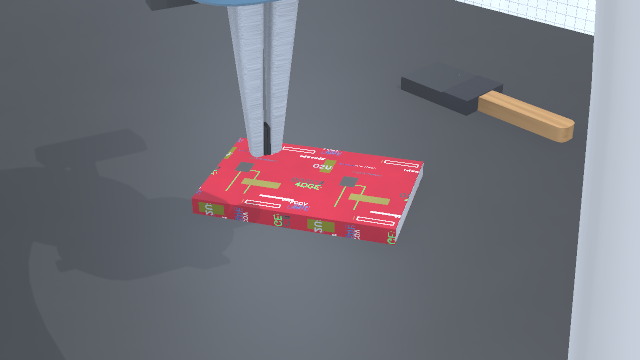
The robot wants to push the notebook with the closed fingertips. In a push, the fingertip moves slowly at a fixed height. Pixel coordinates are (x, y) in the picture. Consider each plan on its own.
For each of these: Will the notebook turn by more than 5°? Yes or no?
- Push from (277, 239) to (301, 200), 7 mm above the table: No
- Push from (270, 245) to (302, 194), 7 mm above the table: No
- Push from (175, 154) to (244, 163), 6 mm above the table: No
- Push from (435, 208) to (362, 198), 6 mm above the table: No
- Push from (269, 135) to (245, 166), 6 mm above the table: Yes
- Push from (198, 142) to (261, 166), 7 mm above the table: No
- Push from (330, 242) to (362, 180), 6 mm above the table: Yes
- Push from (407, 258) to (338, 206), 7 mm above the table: Yes
